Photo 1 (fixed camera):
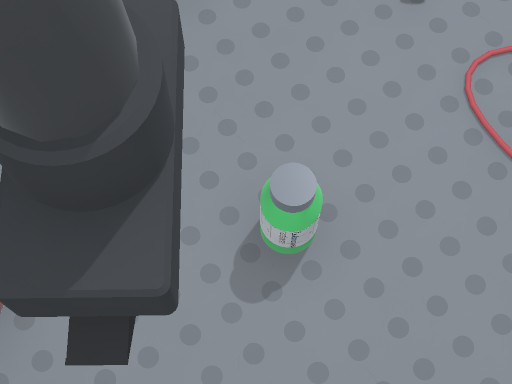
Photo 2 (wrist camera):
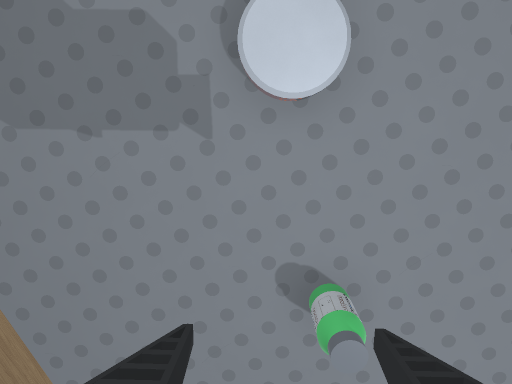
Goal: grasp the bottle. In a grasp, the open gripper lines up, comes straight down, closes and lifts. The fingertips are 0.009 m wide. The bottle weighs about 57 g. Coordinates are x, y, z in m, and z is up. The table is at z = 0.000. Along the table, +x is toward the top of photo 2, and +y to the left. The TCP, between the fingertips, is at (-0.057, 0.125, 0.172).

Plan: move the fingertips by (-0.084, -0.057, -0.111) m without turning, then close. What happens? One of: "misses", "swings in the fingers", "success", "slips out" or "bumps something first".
success

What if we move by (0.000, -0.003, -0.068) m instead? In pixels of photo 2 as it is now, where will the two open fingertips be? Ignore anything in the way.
(220, 266) and (342, 269)

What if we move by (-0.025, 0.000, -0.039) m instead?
(209, 330) and (347, 333)
